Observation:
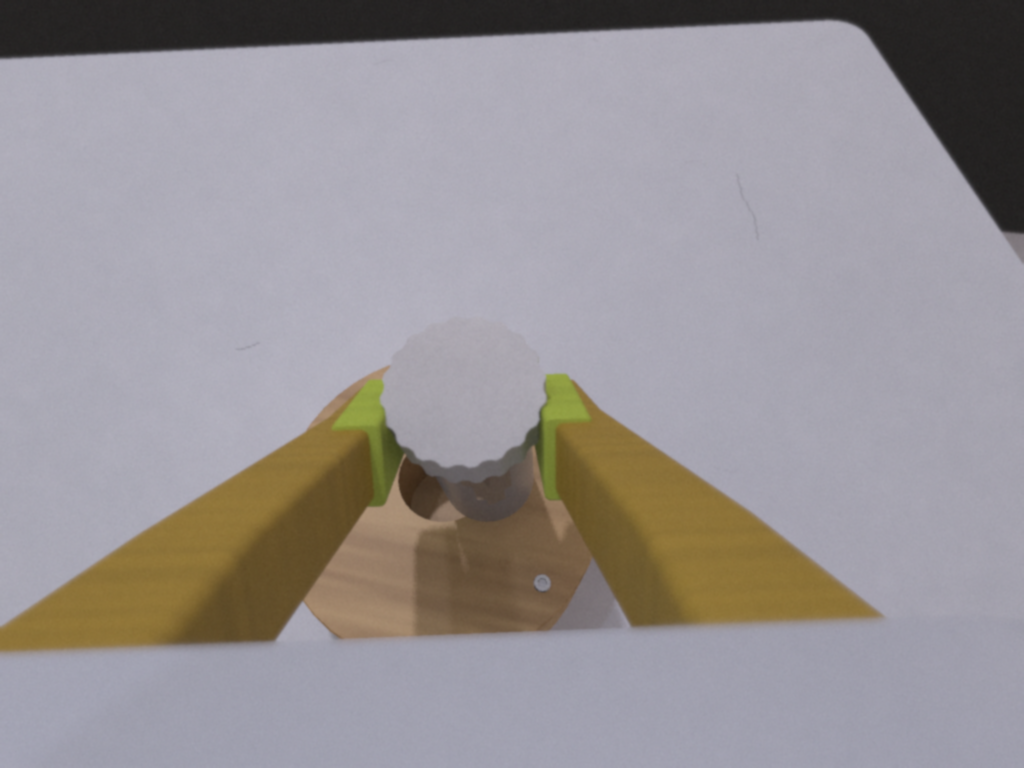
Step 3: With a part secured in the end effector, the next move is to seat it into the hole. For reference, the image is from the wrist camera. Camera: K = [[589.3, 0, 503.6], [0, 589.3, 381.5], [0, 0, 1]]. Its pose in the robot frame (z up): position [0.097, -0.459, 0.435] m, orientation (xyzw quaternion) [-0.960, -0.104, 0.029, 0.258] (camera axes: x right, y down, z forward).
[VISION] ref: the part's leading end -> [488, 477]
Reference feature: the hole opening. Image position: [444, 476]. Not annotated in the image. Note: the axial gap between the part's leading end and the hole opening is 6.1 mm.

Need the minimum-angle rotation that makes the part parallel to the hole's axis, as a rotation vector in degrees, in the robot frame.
[-5, 2, 0]

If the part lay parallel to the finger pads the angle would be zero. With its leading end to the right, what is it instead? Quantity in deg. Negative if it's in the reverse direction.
3

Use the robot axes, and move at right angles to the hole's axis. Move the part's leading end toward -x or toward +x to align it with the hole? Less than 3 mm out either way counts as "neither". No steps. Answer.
-x

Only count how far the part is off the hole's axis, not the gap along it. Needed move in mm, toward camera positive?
-5 mm

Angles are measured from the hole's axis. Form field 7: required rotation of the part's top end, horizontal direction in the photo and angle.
Right, 4°

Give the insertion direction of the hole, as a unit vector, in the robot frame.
[0.00, 0.00, -1.00]

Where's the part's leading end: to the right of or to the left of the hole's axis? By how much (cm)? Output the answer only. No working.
right, 1.2 cm

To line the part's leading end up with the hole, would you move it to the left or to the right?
left

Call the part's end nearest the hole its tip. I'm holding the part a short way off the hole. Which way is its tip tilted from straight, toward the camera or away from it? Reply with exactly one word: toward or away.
away

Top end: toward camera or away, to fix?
away

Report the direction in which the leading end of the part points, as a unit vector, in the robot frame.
[0.04, 0.09, -1.00]
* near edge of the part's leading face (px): [495, 517]
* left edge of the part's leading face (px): [448, 485]
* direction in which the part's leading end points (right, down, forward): [0.06, 0.43, 0.90]
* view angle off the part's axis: 17°
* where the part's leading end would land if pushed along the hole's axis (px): [489, 485]
